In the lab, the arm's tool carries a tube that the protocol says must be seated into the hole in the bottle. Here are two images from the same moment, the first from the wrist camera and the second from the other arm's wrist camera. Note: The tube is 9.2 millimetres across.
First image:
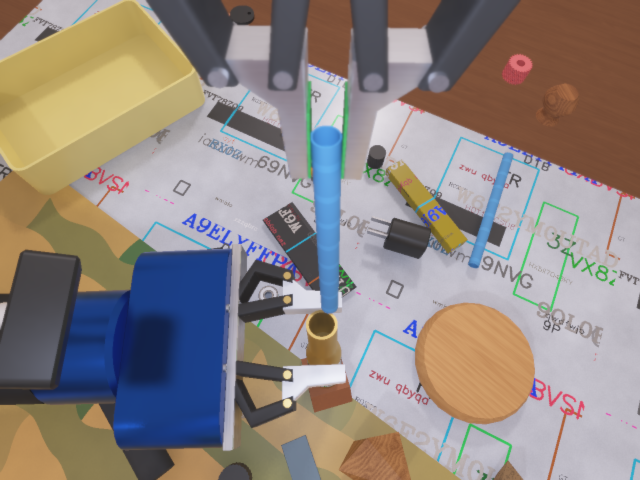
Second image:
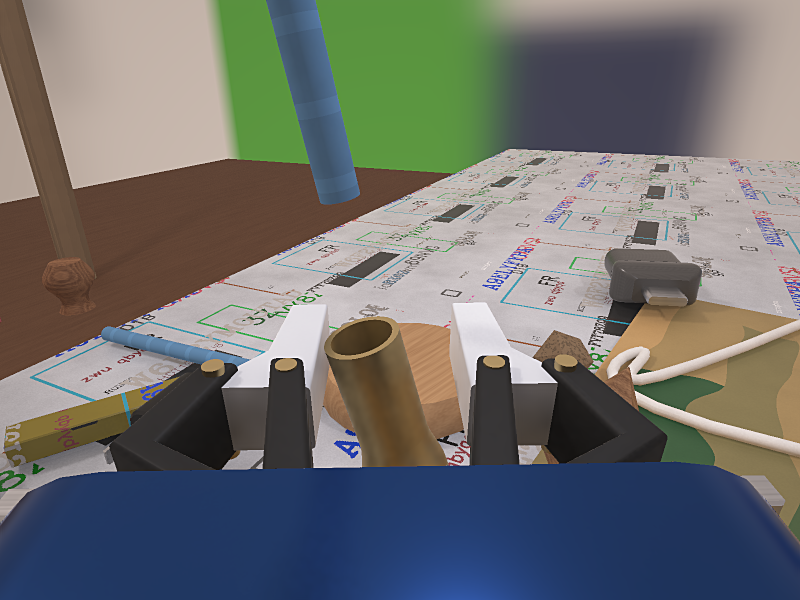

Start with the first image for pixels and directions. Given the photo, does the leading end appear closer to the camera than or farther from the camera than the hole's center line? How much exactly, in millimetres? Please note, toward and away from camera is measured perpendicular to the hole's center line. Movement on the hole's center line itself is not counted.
4.4 mm closer
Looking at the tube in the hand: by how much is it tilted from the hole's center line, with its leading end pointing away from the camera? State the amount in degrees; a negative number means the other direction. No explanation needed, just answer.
3
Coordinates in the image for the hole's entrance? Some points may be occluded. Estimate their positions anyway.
(321, 324)
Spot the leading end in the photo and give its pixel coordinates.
(329, 305)
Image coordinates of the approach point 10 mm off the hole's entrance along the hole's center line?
(321, 317)
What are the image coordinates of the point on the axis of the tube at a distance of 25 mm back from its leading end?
(329, 284)
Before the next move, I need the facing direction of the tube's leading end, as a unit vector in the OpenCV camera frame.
[0.03, 0.53, 0.85]
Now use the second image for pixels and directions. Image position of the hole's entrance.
(361, 336)
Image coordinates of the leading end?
(340, 197)
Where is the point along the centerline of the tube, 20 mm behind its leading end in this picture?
(316, 104)
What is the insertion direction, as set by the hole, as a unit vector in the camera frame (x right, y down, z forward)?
[0.24, 0.86, 0.44]
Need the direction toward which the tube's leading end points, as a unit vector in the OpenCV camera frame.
[0.19, 0.88, 0.44]
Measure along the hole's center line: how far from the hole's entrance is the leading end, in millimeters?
33.3 mm
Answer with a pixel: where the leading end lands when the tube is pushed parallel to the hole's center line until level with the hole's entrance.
(378, 322)
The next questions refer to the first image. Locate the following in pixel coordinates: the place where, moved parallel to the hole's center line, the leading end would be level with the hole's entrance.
(330, 330)
